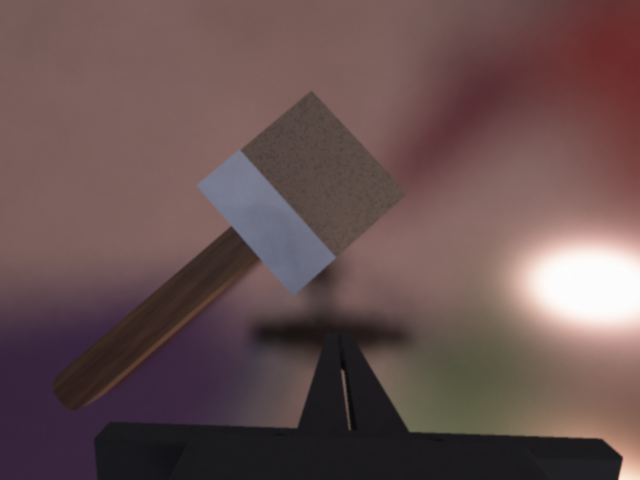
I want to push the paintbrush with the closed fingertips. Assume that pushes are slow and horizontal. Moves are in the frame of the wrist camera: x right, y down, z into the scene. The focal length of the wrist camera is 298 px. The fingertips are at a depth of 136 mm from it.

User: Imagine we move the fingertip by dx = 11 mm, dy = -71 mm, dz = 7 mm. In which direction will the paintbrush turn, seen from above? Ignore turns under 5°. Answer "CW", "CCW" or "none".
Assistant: CCW
